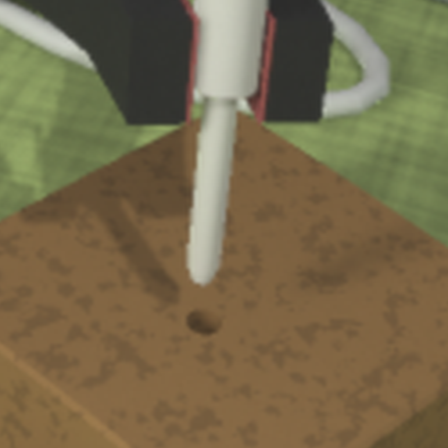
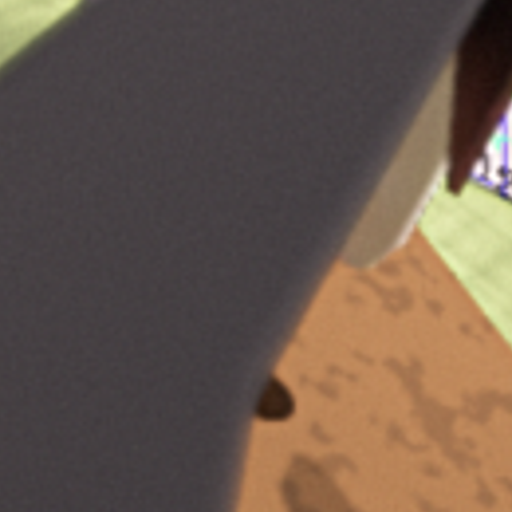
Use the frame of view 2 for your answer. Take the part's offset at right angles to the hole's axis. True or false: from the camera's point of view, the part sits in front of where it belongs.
False

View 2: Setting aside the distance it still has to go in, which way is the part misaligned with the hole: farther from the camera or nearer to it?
Farther

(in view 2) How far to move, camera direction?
2.3 mm toward the camera.

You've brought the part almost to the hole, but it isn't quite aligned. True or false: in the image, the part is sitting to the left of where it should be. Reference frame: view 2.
False

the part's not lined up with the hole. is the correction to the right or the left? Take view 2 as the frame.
to the left

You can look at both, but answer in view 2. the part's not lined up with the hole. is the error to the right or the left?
to the right

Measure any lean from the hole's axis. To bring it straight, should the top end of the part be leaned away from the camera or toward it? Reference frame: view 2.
Lean it 8 degrees away from the camera.

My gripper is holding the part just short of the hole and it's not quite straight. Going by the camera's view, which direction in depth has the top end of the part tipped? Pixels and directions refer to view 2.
Toward the camera
